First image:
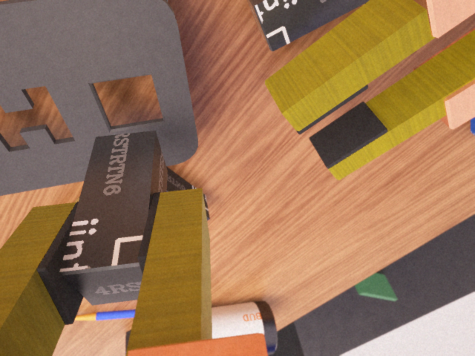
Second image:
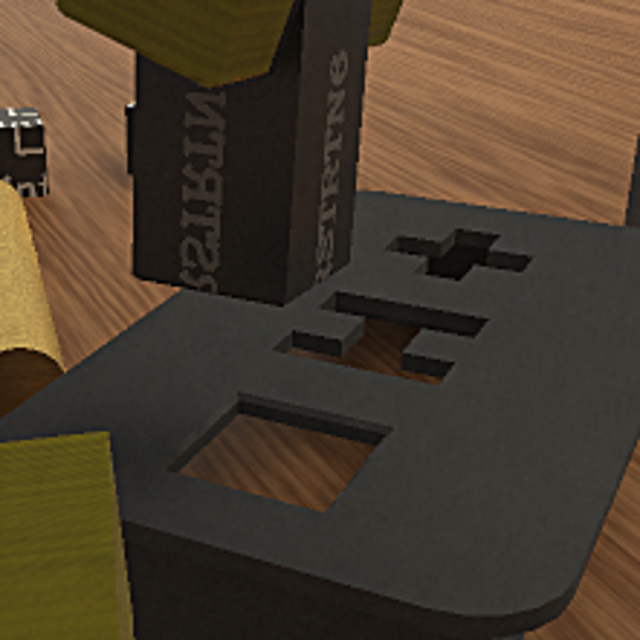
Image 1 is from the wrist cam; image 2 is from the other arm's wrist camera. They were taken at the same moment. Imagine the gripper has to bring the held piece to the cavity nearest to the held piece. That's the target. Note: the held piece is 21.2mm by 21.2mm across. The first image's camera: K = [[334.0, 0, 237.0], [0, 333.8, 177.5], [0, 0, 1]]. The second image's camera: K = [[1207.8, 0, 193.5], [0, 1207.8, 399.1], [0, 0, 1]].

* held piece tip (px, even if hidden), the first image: (134, 153)
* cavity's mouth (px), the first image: (130, 104)
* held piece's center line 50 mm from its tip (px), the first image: (116, 275)
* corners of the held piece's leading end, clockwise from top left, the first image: (98, 136), (154, 130), (165, 168), (116, 174)
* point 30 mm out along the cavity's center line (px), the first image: (129, 153)
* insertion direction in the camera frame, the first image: [-0.20, -0.72, 0.66]
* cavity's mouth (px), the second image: (277, 446)
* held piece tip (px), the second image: (243, 273)
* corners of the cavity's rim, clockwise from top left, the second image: (163, 465), (239, 394), (386, 428), (323, 508)
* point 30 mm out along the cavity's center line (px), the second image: (282, 241)
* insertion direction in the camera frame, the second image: [0.01, 0.89, 0.46]
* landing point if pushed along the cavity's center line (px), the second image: (242, 439)
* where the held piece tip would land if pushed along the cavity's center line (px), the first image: (134, 114)
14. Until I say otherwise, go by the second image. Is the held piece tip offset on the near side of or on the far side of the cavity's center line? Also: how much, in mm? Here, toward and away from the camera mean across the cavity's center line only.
far side, 2.0 mm
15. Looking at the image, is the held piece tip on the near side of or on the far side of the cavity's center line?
far side
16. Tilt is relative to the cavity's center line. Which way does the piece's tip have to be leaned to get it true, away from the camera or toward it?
Away
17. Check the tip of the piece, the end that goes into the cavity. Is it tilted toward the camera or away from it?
Toward the camera
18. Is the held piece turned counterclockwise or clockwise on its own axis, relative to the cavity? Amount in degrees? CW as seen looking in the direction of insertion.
0°
